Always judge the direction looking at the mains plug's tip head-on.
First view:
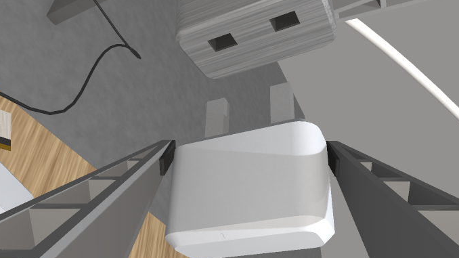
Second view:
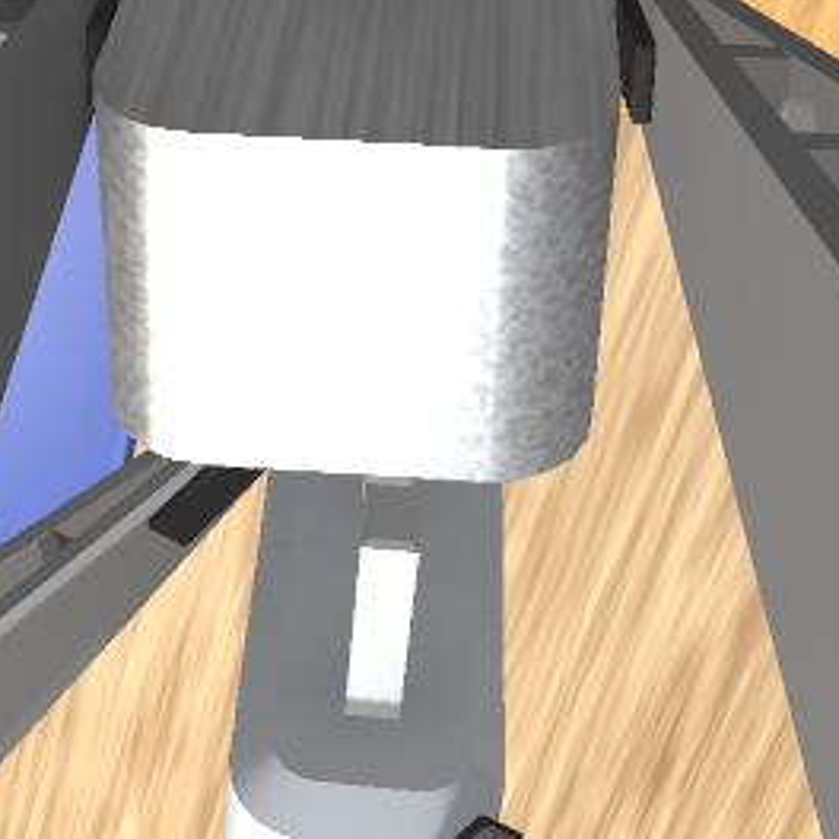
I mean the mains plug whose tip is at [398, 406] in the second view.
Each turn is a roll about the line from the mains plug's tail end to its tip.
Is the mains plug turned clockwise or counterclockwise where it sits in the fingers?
Clockwise
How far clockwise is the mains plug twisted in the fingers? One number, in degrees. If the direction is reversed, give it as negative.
22
